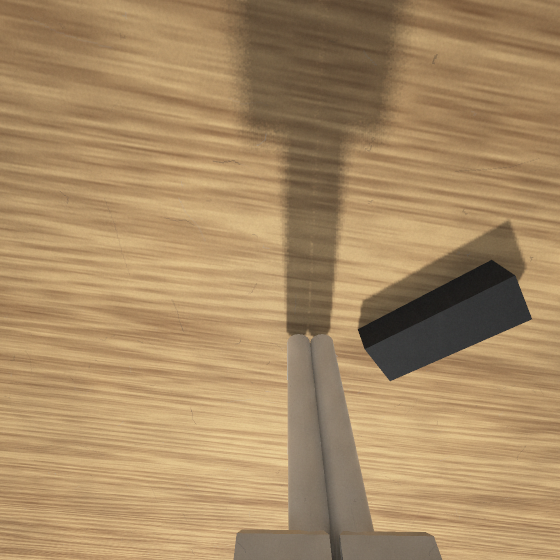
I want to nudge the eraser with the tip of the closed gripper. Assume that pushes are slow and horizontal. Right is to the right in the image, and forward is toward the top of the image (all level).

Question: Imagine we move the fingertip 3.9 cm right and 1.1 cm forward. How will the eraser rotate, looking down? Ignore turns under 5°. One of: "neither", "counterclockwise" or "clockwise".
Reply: neither
